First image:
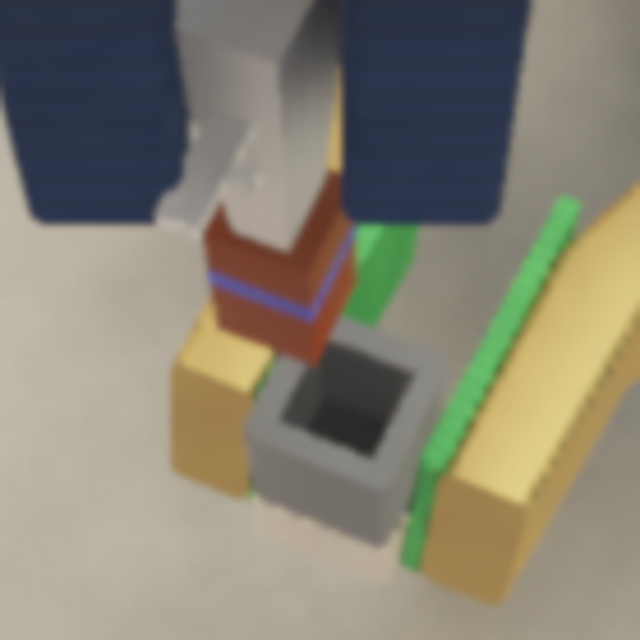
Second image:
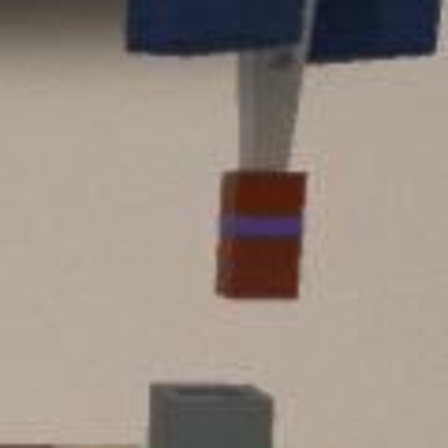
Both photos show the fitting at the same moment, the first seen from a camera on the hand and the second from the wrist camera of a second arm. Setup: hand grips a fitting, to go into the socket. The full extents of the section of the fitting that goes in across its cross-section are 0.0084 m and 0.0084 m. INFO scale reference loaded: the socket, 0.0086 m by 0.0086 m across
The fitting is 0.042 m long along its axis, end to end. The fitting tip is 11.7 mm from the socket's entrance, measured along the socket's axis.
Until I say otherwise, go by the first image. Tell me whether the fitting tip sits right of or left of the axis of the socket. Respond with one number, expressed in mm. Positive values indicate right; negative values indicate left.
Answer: -4.3

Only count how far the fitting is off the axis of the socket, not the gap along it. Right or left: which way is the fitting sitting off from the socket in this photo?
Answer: left

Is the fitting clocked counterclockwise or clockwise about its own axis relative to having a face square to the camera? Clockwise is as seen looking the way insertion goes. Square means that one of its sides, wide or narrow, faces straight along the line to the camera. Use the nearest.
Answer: clockwise

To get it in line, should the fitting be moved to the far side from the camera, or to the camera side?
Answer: To the camera side, 2.4 mm.

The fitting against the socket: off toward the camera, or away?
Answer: away

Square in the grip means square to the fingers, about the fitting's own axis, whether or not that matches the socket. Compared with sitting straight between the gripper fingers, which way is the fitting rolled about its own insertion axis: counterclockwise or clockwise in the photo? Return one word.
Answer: clockwise

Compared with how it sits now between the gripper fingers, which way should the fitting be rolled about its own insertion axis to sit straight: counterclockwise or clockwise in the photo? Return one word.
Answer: counterclockwise
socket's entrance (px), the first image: x=346, y=396
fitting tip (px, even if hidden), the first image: x=287, y=307
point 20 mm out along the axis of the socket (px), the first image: x=342, y=278
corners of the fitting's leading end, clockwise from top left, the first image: x=263, y=248, x=354, y=283, x=313, y=366, x=220, y=330
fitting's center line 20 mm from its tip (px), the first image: x=276, y=168
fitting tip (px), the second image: x=255, y=298
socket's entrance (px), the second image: x=210, y=390
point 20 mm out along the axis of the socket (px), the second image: x=219, y=229
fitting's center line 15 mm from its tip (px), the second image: x=263, y=173
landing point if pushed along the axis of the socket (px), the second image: x=249, y=391
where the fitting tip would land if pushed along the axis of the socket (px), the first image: x=293, y=373
